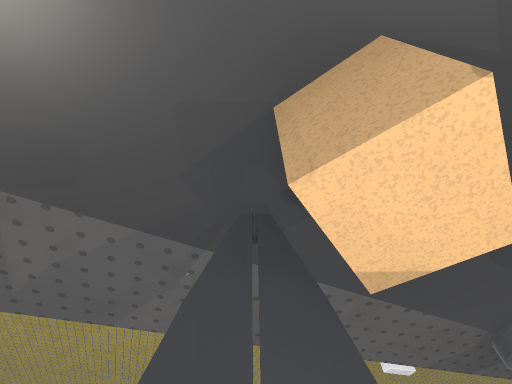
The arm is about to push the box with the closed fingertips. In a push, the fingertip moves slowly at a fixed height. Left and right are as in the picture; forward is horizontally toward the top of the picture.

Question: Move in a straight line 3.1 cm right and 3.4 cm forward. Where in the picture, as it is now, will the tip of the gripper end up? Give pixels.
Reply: [329, 153]

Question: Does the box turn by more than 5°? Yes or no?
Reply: Yes
